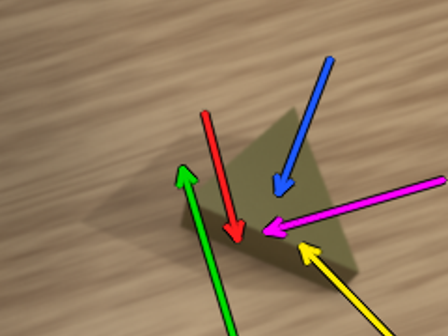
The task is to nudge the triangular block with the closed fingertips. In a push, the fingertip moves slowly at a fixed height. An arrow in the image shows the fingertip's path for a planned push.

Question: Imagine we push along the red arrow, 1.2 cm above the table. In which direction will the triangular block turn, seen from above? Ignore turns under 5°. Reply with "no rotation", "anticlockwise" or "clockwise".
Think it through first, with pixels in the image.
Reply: The push goes from (204, 113) to (237, 239).
In the image, it goes mostly down.
The center of mass is at (272, 205).
The push's line passes left of the center of mass.
Pushing down, left of the center of mass, turns it counterclockwise.
Answer: anticlockwise
